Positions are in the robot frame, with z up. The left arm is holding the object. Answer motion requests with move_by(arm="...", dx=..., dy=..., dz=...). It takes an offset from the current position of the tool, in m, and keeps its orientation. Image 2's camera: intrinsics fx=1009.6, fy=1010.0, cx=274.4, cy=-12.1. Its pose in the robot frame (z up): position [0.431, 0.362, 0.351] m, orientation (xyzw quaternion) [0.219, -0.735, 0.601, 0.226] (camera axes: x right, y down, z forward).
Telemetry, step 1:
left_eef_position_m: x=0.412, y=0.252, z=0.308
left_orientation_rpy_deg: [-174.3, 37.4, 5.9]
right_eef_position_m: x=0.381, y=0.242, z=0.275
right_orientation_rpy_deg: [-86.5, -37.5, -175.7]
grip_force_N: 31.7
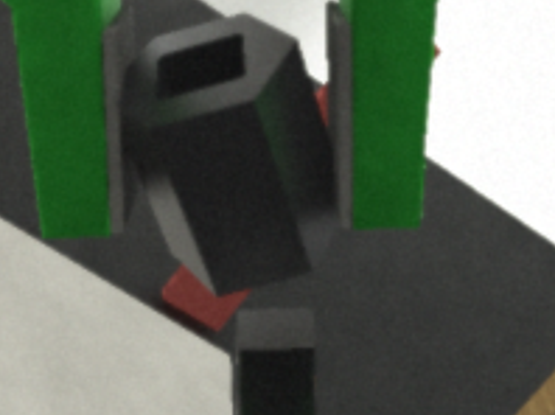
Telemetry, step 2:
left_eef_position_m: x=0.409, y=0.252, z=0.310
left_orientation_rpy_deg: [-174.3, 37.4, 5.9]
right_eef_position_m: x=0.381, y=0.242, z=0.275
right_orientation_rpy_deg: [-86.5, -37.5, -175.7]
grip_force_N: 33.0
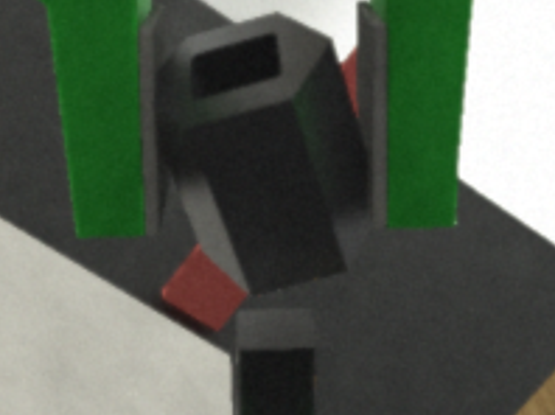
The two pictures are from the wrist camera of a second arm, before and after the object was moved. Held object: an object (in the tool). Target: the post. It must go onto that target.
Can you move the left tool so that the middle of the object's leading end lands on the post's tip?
move_by(arm="left", dx=-0.007, dy=-0.003, dz=-0.013)
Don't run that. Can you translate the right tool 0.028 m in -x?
move_by(arm="right", dx=-0.028, dy=0.000, dz=0.000)
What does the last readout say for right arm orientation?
[-86.5, -37.5, -175.7]
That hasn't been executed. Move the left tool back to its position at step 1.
move_by(arm="left", dx=0.003, dy=0.000, dz=-0.002)
